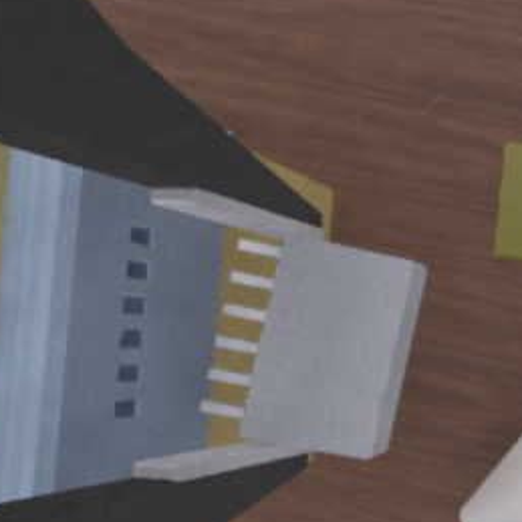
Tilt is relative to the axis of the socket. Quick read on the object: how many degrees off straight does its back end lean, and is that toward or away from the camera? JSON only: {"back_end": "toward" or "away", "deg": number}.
{"back_end": "away", "deg": 11}

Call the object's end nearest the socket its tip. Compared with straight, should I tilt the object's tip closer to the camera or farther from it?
Farther from the camera.

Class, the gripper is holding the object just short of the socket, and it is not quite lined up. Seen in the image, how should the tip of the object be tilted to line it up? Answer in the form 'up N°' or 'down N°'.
down 9°

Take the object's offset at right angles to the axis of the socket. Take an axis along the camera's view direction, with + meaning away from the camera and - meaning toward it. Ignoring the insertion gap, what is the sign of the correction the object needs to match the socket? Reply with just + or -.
-

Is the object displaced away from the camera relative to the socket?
Yes
